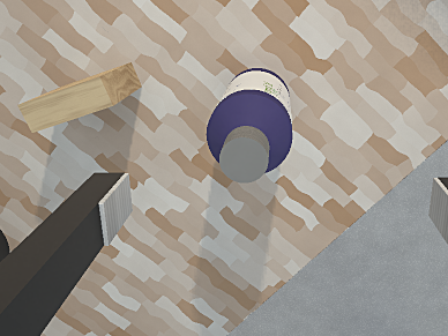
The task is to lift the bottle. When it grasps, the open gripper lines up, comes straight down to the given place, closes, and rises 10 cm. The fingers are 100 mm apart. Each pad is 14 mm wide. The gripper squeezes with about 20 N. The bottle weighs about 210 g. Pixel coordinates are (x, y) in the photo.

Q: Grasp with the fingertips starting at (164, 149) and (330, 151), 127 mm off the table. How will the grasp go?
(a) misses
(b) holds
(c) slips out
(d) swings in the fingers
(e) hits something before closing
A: b
